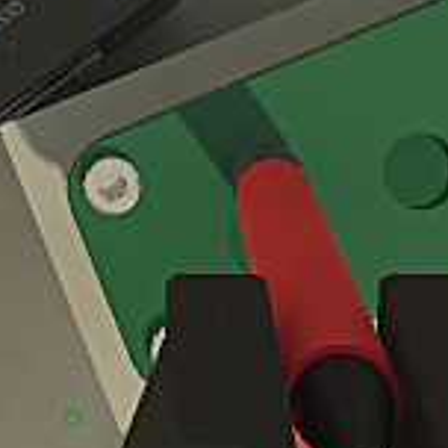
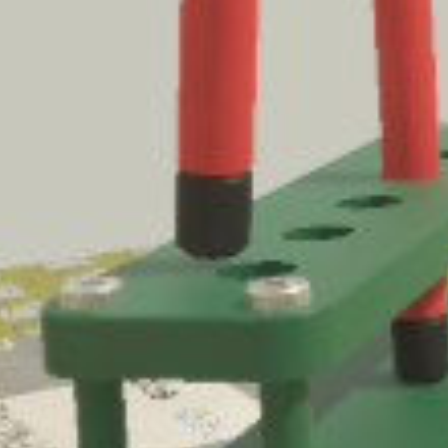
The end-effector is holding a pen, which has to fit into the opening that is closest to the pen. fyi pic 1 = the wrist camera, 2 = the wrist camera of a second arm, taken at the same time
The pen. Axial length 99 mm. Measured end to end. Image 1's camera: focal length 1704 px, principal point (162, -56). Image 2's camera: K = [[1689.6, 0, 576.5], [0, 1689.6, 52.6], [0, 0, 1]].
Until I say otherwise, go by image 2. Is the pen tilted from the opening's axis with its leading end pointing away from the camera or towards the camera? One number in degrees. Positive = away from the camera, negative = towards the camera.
7
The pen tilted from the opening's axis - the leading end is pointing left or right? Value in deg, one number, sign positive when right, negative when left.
-5
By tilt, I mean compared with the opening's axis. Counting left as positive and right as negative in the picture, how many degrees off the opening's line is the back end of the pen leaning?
-5°
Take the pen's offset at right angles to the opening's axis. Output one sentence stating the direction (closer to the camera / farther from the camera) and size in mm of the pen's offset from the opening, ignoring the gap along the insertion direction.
The pen is 4.9 mm farther from the camera.
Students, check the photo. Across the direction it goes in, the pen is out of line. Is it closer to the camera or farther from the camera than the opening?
Farther
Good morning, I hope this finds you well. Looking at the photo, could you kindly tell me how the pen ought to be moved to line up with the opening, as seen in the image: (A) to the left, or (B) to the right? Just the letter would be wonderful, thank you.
B
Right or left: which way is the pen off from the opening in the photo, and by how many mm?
Left, 4.5 mm
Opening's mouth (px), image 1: (265, 236)
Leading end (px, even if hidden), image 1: (267, 178)
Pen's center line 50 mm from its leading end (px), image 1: (304, 290)
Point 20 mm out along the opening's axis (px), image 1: (282, 249)
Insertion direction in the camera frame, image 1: [-0.03, 0.10, 0.99]
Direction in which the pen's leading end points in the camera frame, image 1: [0.00, -0.05, 1.00]
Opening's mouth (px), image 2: (255, 270)
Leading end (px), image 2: (212, 250)
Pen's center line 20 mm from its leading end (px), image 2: (217, 74)
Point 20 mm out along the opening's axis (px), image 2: (244, 87)
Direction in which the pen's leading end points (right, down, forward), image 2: [-0.07, 0.98, 0.20]
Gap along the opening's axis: 1.6 mm
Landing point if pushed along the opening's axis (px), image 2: (213, 264)
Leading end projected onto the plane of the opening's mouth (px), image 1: (266, 178)
